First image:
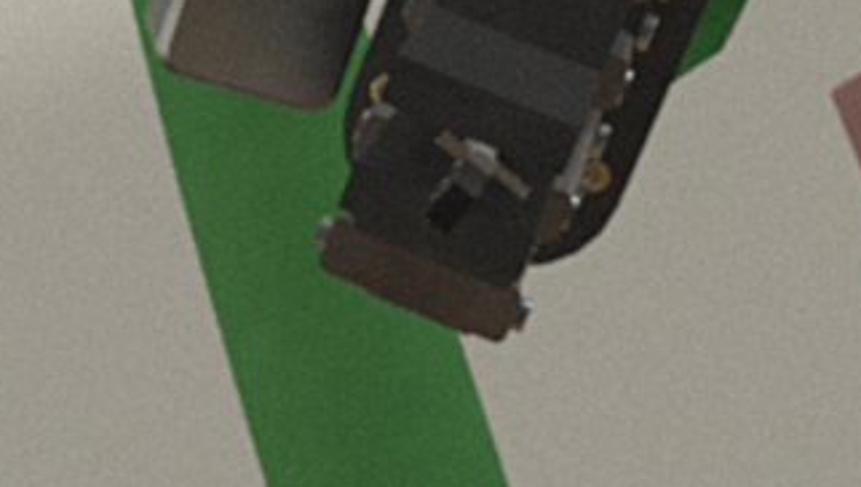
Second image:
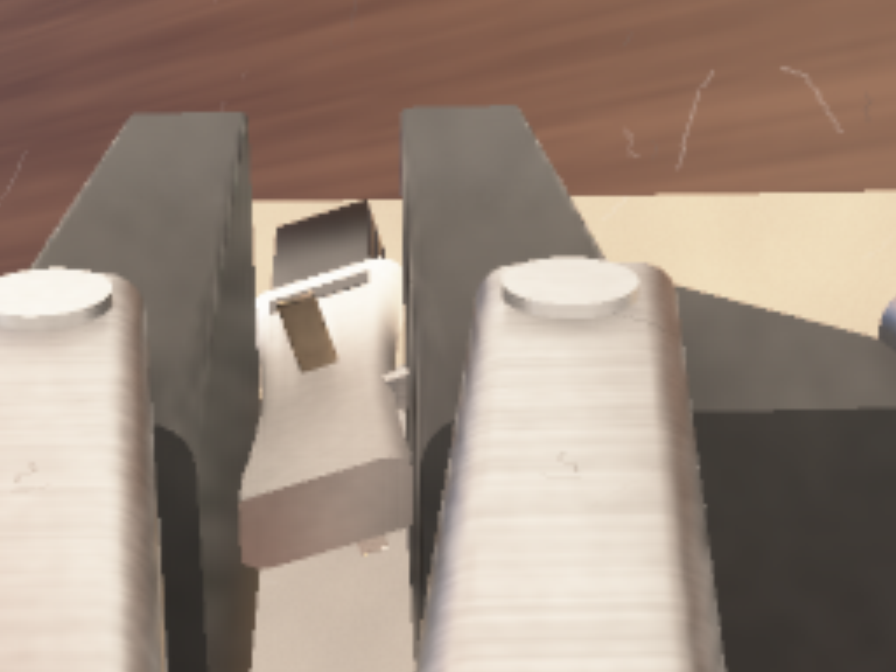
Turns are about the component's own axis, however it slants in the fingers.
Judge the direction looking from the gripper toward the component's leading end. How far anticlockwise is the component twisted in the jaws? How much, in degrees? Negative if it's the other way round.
17
